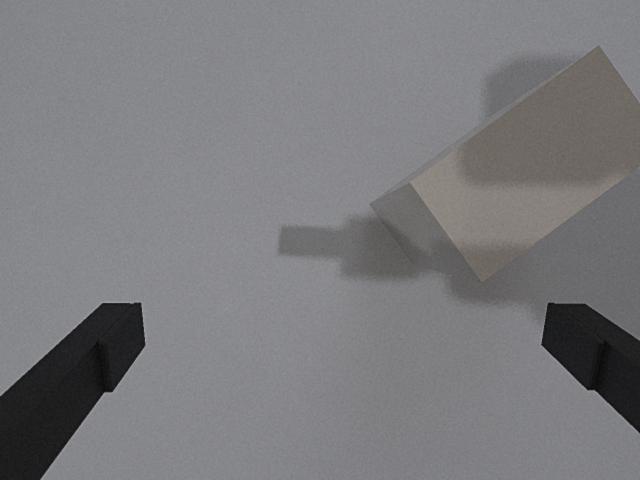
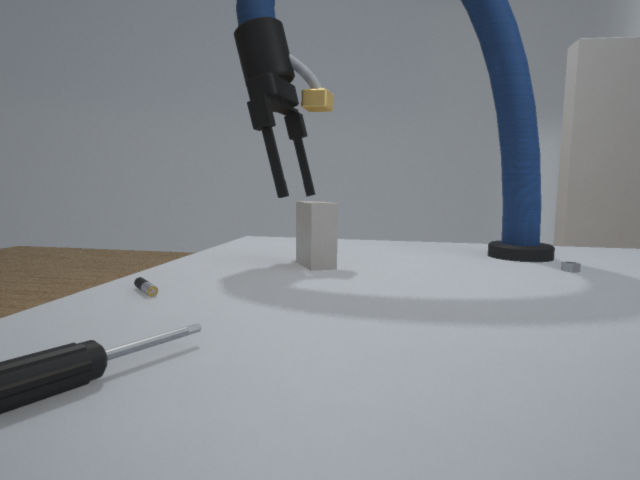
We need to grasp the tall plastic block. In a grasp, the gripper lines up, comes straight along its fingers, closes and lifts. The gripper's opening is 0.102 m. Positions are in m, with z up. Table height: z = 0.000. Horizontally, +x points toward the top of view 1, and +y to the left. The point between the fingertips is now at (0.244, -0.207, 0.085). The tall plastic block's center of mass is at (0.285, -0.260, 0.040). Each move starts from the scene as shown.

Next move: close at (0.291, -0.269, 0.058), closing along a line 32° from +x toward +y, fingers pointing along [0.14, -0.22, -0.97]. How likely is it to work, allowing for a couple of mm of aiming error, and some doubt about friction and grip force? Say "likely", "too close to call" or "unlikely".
likely

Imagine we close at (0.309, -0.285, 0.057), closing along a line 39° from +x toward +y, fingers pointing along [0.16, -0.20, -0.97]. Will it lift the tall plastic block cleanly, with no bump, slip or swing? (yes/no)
yes

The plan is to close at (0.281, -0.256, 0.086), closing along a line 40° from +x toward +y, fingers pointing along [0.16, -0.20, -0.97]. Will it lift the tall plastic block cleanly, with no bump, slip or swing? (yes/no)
no

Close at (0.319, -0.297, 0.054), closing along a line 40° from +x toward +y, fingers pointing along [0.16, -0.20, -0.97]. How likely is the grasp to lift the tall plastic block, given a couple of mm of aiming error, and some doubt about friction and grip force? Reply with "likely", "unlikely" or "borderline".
unlikely

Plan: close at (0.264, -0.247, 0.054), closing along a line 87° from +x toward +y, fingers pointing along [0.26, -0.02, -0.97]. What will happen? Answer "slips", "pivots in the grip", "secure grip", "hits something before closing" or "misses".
slips

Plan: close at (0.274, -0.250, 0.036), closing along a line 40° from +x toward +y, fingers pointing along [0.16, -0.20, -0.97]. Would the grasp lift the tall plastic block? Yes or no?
Yes

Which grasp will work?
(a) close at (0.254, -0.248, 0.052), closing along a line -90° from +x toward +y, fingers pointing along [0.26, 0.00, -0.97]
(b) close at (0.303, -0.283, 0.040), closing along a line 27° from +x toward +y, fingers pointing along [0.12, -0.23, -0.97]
(b)

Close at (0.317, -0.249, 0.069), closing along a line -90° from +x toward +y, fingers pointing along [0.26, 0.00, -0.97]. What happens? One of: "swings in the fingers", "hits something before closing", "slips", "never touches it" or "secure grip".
slips

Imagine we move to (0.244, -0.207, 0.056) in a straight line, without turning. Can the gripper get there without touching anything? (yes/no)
yes

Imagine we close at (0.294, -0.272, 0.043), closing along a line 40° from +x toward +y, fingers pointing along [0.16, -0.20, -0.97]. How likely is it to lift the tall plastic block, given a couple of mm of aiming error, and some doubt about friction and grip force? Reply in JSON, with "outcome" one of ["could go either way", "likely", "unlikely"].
{"outcome": "likely"}

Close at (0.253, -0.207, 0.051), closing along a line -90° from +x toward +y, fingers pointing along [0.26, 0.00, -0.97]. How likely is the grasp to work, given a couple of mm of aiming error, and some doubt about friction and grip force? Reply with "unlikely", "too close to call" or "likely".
unlikely

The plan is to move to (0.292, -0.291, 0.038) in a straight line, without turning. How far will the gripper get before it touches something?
About 0.088 m

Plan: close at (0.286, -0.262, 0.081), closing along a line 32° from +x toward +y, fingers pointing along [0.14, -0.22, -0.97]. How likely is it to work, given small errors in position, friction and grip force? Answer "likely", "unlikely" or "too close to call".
too close to call

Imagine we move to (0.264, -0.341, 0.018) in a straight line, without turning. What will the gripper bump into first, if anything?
The tall plastic block

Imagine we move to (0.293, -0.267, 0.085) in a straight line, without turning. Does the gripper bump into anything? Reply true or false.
false
